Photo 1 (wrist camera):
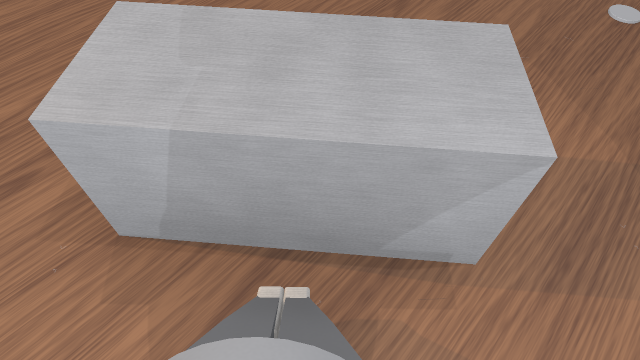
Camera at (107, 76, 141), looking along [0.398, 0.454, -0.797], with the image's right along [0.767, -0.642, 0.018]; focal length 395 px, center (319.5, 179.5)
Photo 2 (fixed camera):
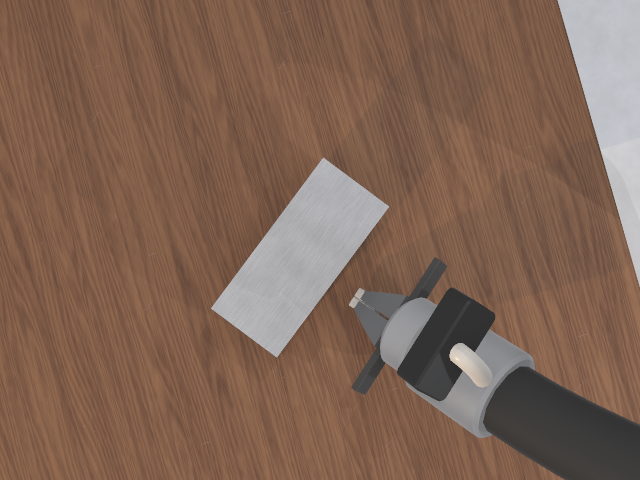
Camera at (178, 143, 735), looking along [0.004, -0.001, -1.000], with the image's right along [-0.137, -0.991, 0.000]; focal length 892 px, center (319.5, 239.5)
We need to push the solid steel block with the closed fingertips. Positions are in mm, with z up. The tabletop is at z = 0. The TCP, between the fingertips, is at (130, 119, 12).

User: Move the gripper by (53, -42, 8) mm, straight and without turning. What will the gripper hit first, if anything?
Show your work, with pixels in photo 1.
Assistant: Path of the gripper's tip: (284, 301) to (493, 286)
Height above the table: 12 mm to 20 mm
Nothing is in the way.
Answer: Nothing

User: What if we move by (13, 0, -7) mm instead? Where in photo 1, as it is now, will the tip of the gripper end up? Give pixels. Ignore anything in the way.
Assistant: (313, 286)
